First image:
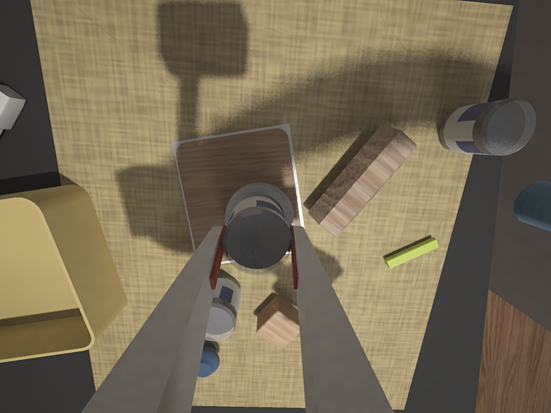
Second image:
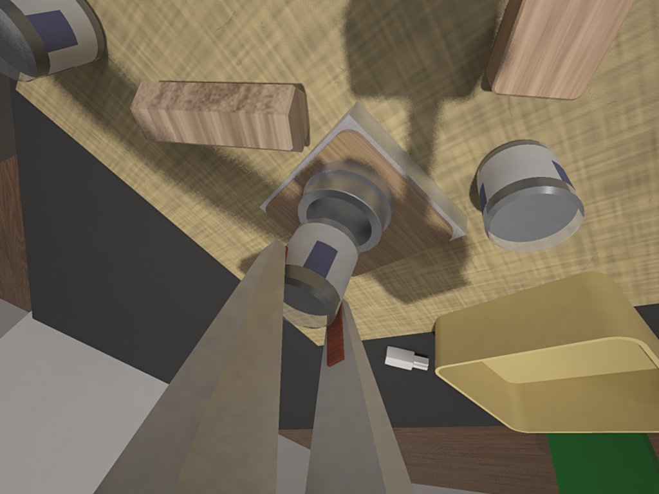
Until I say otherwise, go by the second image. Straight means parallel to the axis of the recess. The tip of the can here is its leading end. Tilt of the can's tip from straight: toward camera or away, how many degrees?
Away, 6°
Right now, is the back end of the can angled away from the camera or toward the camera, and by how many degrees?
Toward the camera, 6 degrees
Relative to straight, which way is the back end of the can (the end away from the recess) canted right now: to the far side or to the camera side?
Camera side
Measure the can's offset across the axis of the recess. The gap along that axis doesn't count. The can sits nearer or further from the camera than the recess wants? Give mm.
Further, 1 mm.
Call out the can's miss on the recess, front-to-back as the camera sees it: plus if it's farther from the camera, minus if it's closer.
+1 mm
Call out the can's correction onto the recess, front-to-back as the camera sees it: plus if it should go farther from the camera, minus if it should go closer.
-1 mm
